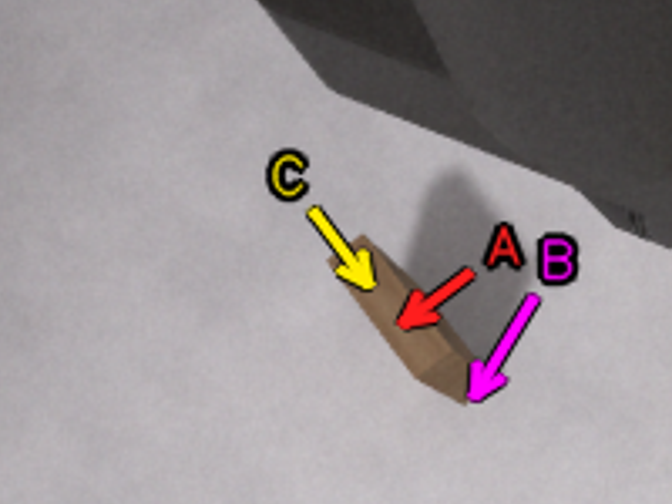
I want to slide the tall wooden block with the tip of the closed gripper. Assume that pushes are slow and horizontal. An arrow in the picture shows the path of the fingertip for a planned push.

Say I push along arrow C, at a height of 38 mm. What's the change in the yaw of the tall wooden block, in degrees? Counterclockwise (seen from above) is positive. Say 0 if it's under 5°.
0
